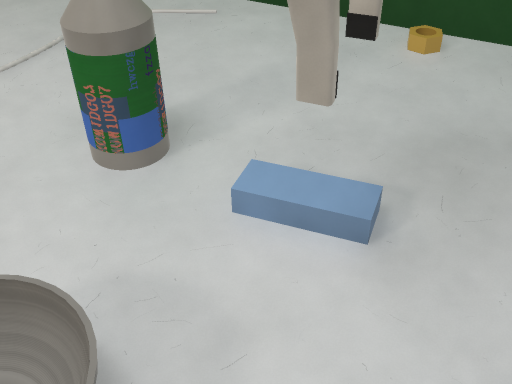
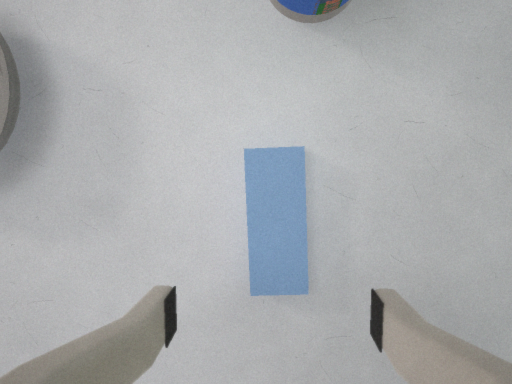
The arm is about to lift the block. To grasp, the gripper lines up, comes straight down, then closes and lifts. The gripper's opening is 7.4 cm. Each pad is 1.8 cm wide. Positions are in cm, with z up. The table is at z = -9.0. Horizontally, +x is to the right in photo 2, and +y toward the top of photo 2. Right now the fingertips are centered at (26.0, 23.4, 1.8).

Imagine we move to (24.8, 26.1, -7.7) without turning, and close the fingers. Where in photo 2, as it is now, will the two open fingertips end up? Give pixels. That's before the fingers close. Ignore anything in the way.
(194, 203) and (314, 204)

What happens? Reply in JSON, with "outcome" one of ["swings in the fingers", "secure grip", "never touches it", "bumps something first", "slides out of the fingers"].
{"outcome": "secure grip"}
